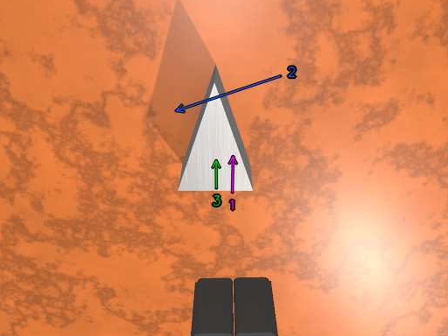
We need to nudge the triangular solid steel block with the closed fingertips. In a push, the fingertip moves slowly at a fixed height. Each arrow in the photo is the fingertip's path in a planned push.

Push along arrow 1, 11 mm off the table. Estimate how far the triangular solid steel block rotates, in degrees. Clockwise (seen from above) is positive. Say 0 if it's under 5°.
-8
